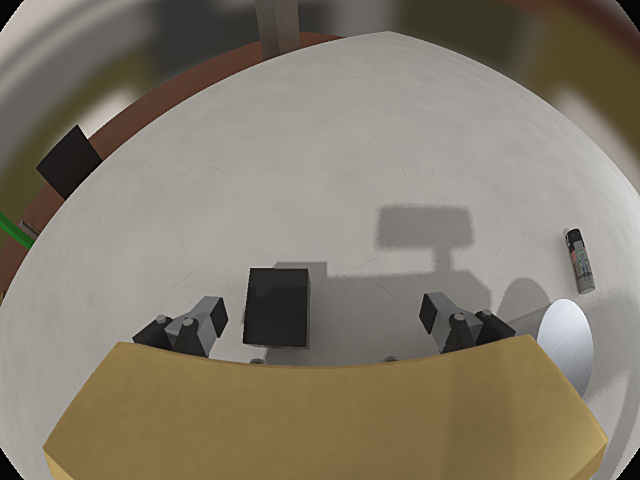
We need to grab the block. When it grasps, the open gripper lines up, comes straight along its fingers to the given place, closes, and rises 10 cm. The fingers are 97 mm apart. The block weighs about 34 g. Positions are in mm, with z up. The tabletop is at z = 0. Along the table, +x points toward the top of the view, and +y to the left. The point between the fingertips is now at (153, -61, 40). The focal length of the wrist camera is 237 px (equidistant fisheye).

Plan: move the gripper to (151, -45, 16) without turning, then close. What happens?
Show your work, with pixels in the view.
Open fingertips: (217, 319) and (381, 321)
Their height above the table: 16 mm
Way in: clear.
The fingers overlap it by 17 mm from their tips.
Width at the pads: 35 mm
Once gripped, the pads press on it head-on.
Weight: about 34 g
Center of mass: (279, 310)
The pads can hold that.
Answer: It's held firmly, and lifts cleanly.

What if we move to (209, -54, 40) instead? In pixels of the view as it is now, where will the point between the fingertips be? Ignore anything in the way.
(310, 213)
